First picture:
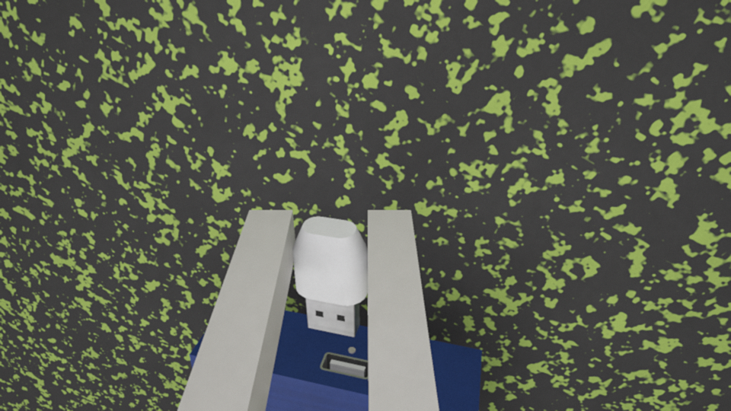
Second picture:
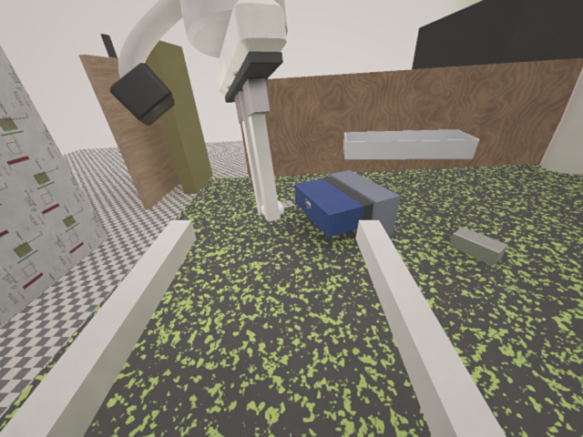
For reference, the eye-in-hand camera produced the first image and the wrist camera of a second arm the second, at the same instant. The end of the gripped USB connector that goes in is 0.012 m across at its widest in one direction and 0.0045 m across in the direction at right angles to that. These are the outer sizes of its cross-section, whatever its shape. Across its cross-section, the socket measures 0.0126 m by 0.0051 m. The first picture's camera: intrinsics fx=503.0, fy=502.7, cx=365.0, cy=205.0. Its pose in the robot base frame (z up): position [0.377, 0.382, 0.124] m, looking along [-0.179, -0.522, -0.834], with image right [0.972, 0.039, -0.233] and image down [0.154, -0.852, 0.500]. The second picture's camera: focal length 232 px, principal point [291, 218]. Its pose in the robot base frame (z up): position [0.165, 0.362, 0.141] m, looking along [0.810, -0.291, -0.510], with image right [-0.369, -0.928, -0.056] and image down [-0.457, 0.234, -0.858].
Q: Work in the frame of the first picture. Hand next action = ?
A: Swing the gripped USB connector's rear end 2.3° right, pivoting on its tip. Move the gripped USB connector 3.5 mm right and 3.2 mm away from the camera. Then guide it straight in.

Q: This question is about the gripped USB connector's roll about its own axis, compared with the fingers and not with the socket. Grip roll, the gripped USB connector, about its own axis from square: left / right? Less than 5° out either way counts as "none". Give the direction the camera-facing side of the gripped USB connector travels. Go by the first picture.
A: left

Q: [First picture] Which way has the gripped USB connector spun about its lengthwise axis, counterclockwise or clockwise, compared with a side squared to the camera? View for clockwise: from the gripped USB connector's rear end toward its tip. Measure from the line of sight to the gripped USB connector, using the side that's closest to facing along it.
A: clockwise

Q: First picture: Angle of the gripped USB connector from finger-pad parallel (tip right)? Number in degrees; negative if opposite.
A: 0.0
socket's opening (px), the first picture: [346, 365]
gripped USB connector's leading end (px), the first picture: [333, 326]
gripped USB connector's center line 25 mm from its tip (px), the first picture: [330, 244]
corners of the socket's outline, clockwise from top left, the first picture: [327, 353], [371, 363], [367, 378], [321, 367]
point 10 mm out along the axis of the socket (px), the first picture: [347, 338]
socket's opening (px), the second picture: [307, 203]
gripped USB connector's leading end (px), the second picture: [292, 204]
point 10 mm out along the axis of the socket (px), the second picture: [298, 205]
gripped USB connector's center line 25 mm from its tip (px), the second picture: [267, 210]
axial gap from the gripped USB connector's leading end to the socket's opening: 17.6 mm
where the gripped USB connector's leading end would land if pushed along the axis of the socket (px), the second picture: [308, 200]
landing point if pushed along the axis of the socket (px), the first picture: [333, 375]
